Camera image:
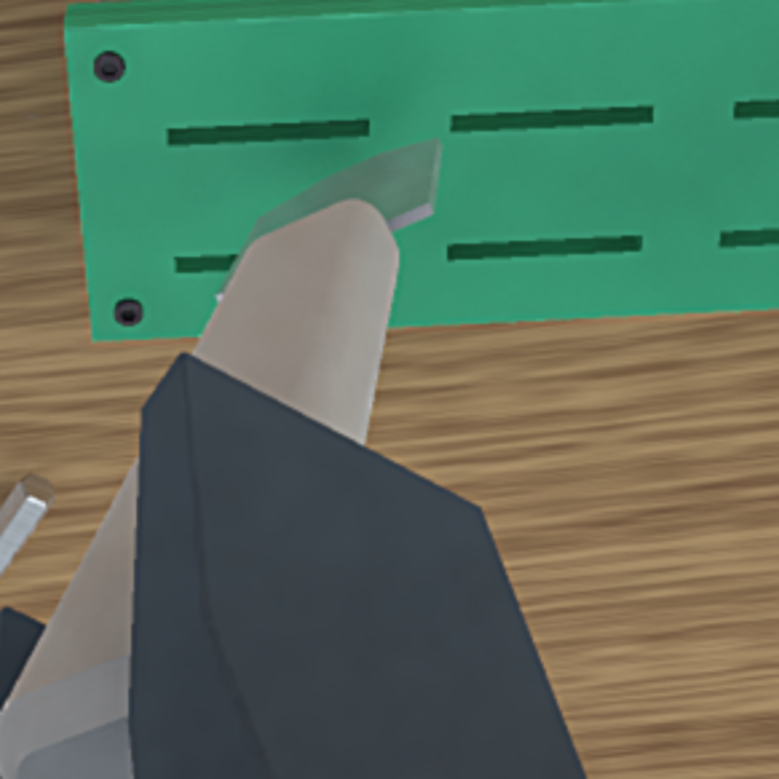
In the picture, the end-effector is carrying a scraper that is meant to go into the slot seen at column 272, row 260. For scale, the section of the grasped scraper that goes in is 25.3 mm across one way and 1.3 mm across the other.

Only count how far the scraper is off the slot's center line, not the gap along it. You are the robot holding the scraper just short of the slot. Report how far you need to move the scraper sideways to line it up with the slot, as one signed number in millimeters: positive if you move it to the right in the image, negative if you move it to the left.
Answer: -12.7 mm

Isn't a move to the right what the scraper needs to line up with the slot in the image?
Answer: No

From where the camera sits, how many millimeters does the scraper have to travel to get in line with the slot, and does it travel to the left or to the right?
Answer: 12.7 mm, to the left

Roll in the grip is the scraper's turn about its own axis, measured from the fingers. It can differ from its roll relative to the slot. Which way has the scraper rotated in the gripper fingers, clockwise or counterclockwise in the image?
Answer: Clockwise

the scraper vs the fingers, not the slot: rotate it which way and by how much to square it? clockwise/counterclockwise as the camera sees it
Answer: counterclockwise, 30.0°

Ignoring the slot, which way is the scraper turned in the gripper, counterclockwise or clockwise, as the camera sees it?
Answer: It's turned clockwise in the gripper.

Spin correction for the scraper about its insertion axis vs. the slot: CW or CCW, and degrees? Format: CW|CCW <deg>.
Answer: CW 25.8

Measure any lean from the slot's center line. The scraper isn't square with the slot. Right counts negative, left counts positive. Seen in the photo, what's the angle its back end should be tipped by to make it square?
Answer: -8.9°

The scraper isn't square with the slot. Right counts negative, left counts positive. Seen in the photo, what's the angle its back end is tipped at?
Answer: 8.9°

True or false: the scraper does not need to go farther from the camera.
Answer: False

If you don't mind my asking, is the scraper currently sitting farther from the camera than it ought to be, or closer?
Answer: closer

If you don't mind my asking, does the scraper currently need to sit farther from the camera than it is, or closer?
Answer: farther

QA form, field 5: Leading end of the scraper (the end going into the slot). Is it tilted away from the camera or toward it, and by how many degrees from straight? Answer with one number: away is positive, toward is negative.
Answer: 19.9°

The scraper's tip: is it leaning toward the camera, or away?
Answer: away
